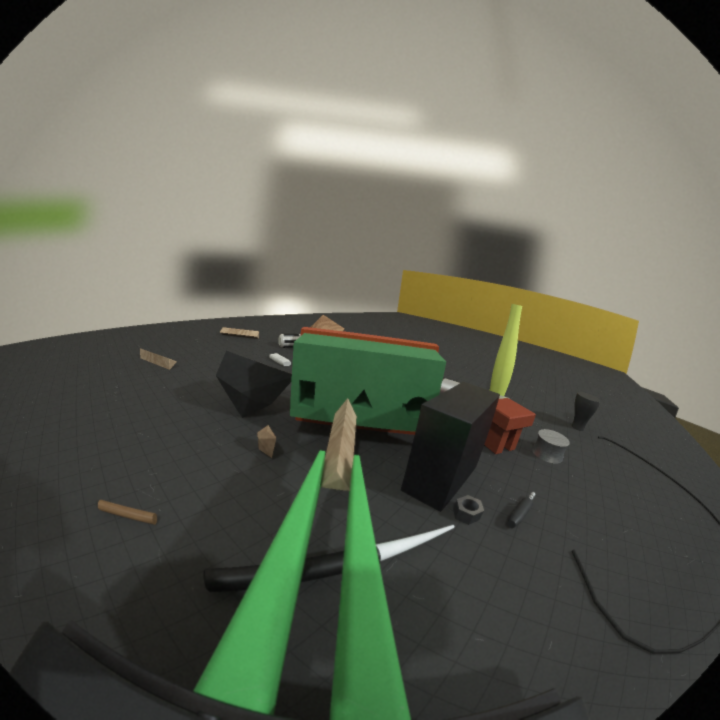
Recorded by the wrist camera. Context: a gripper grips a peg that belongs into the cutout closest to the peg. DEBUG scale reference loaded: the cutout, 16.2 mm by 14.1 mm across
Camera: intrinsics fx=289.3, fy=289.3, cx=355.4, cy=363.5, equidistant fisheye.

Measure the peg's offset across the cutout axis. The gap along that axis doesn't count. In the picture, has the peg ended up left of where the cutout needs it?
Yes
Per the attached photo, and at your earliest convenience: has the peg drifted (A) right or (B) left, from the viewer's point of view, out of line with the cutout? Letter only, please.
B
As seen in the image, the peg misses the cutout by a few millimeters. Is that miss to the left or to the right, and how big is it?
To the left, 10 mm
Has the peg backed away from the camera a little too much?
Yes
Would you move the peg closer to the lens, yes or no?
Yes
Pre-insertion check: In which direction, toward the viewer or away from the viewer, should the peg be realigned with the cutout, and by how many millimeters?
Toward the viewer, 4 mm
